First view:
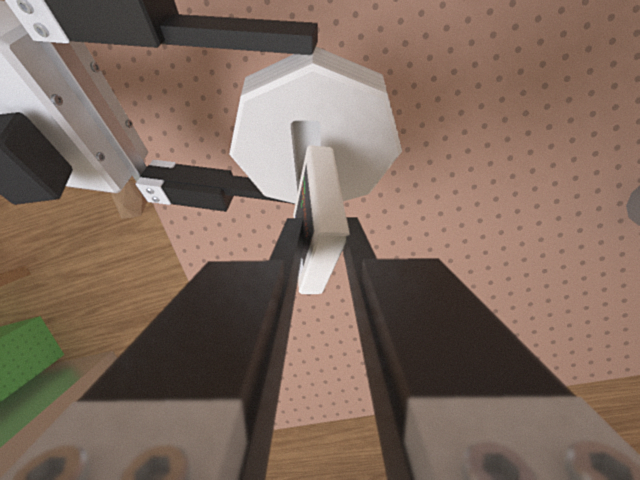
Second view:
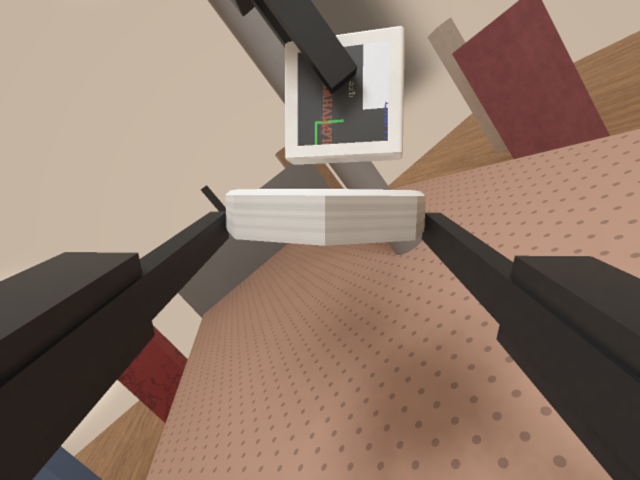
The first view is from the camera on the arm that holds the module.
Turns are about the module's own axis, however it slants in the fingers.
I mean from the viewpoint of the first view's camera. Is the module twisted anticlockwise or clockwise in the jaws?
clockwise
